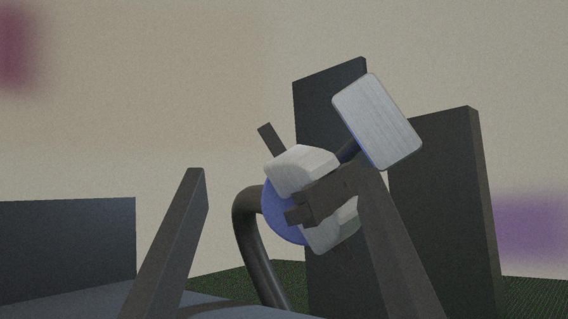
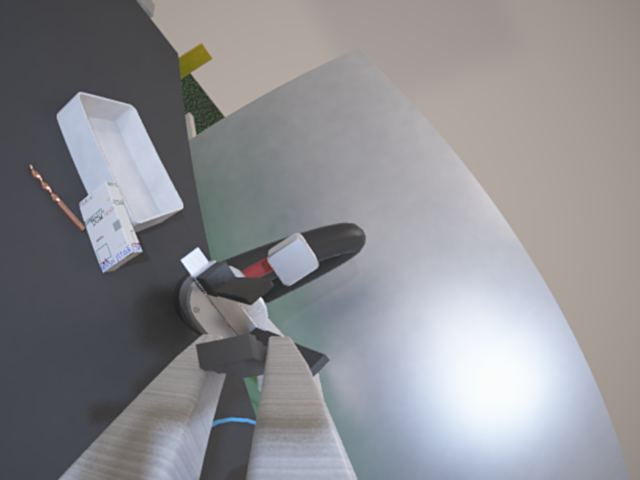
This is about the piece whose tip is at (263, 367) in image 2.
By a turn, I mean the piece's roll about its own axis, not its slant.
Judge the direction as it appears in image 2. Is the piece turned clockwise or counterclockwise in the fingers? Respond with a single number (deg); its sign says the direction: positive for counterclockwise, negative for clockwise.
13
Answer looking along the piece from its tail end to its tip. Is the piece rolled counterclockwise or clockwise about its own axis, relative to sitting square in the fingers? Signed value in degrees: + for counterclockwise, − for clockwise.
13
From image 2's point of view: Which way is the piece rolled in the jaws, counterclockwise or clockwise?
counterclockwise
